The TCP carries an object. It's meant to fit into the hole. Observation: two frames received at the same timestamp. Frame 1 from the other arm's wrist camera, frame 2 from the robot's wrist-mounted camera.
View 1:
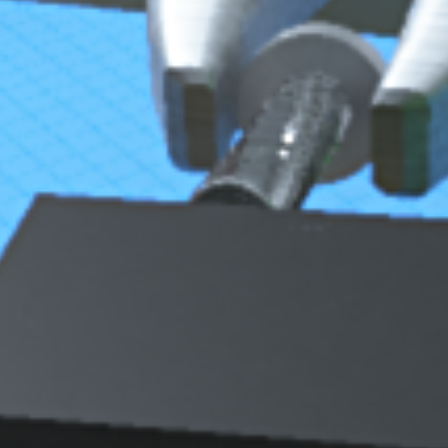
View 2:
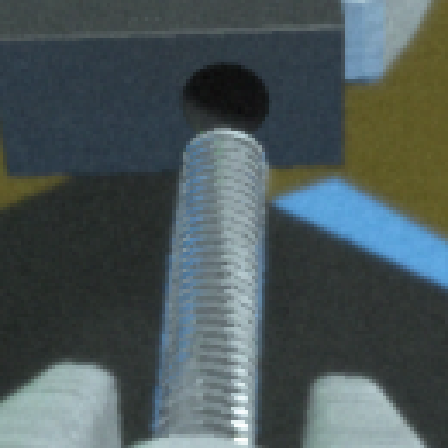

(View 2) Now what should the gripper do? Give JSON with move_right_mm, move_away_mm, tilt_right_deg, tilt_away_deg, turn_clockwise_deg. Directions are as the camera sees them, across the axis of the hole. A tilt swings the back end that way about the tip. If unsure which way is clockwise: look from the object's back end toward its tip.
{"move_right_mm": 0.0, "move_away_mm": 0.1, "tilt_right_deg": 3, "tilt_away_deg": -10, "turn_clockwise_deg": 0}
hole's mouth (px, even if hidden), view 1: (205, 299)
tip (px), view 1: (230, 228)
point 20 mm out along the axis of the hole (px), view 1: (248, 176)
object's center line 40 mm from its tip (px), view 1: (317, 103)
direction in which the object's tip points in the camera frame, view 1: [-0.18, 0.25, -0.95]
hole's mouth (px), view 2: (224, 102)
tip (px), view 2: (224, 159)
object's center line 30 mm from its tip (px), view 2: (205, 419)
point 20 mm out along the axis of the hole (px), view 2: (224, 217)
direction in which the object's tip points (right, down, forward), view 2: [0.04, -0.69, 0.73]
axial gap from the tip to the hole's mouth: 10.8 mm
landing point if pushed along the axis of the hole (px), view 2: (224, 101)
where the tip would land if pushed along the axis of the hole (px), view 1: (205, 298)
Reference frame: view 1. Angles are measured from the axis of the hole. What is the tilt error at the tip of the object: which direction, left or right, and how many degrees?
Left, 6°
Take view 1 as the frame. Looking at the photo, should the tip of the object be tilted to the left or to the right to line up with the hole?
To the right.
